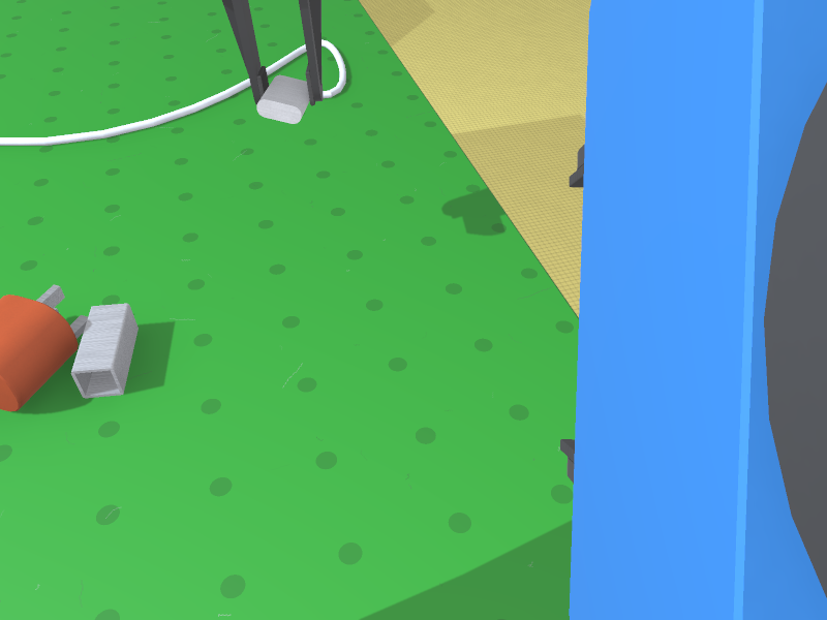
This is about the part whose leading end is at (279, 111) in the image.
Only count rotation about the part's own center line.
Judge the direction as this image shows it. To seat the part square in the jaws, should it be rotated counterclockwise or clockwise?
counterclockwise
